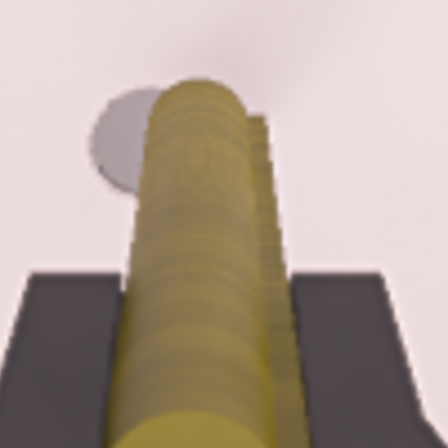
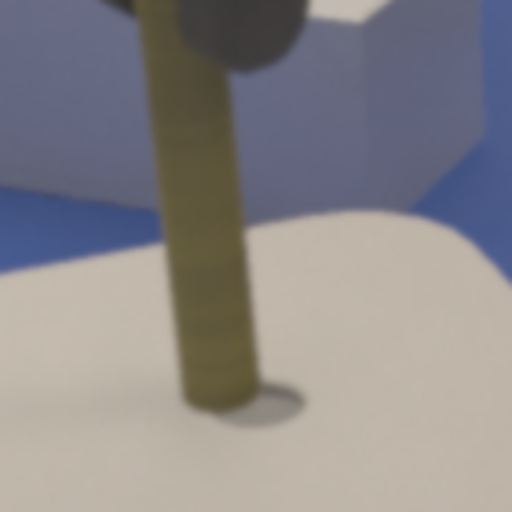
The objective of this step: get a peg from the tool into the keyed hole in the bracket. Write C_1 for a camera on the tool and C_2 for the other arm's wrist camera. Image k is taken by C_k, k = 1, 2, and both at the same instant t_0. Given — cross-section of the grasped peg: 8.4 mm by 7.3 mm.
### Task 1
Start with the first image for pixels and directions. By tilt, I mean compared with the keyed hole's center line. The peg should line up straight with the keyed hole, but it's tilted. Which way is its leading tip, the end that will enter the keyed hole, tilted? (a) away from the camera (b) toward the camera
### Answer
a
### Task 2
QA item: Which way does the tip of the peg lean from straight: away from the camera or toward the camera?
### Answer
The tip leans 7° away from the camera.
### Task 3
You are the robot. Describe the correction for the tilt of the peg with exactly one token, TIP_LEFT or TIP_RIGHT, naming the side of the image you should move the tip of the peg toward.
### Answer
TIP_LEFT
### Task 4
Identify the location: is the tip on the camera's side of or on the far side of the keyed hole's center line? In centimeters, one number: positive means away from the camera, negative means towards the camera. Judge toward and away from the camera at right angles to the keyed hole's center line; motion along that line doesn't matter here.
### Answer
-0.08
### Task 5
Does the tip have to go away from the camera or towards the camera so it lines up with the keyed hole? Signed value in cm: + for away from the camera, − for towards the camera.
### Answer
0.08
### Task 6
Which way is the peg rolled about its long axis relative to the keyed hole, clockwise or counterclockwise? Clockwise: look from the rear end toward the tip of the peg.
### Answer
Counterclockwise
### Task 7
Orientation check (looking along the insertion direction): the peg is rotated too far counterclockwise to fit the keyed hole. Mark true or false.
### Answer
True
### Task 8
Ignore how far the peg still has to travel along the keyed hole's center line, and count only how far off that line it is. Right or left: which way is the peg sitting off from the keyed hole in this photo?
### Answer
right
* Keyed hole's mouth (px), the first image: [150, 145]
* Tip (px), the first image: [198, 127]
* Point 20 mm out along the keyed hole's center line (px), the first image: [168, 264]
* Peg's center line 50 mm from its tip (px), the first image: [191, 417]
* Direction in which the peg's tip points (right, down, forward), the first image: [-0.01, -0.16, 0.99]
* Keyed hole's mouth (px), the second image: [258, 402]
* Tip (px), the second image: [221, 389]
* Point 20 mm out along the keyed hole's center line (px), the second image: [245, 196]
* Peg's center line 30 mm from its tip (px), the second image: [189, 99]
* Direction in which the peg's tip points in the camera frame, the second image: [0.06, 0.90, 0.43]
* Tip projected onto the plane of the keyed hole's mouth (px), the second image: [222, 395]
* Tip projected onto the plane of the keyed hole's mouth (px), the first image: [197, 125]
